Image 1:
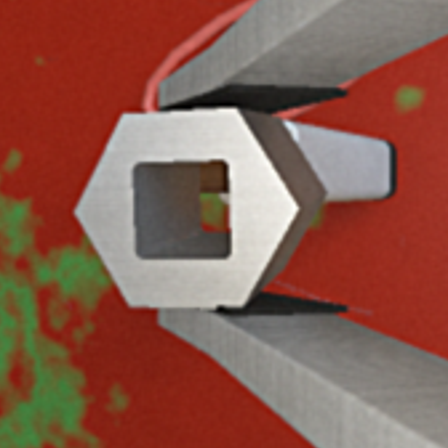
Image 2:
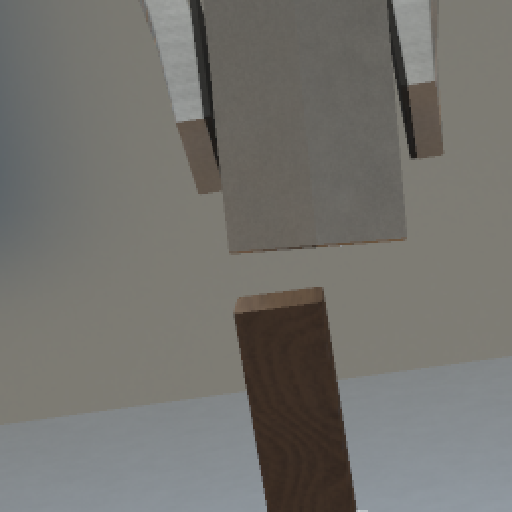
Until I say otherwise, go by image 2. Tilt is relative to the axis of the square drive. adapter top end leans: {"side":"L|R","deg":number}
{"side":"R","deg":3}
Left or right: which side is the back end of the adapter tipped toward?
Right
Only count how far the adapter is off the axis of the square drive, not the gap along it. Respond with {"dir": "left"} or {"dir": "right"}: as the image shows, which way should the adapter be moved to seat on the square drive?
{"dir": "left"}
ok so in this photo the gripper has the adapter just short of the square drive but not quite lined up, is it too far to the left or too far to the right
too far to the right
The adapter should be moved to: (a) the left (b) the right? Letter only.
a
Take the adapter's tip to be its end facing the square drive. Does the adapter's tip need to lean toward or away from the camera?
It needs to lean away from the camera.
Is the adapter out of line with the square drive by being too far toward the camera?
No
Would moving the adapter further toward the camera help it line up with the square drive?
Yes
